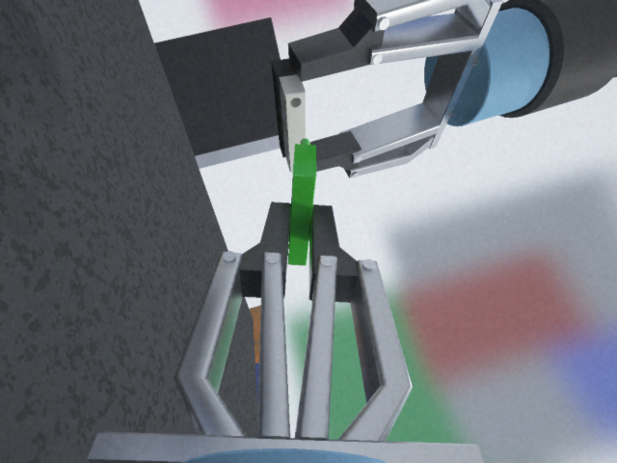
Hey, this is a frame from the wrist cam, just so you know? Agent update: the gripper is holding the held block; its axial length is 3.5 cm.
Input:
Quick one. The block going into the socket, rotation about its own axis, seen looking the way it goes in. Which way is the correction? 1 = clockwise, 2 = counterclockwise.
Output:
2
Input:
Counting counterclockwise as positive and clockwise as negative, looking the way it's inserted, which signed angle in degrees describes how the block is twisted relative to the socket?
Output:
-6°
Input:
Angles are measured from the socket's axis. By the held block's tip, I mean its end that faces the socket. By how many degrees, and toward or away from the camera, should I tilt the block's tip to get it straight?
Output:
18 degrees, toward the camera.
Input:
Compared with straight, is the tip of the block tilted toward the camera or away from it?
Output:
The tip is tilted 18° away from the camera.
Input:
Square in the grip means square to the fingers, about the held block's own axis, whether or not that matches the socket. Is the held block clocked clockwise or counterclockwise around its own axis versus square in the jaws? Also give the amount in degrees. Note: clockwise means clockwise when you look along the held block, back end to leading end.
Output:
0°
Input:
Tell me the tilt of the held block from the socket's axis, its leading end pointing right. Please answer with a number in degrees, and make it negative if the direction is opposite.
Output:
11
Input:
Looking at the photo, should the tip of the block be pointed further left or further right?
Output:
It should be pointed further left.
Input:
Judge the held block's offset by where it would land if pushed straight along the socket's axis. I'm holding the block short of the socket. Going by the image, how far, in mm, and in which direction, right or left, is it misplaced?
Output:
3.7 mm, left
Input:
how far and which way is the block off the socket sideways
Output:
3.7 mm left
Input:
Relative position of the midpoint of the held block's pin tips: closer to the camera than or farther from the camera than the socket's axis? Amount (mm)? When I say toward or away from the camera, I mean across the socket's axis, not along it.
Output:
11.3 mm farther
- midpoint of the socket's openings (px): [297, 137]
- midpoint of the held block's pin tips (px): [302, 179]
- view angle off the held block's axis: 36°
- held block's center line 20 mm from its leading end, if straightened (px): [312, 210]
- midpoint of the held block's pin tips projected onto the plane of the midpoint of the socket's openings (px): [294, 154]
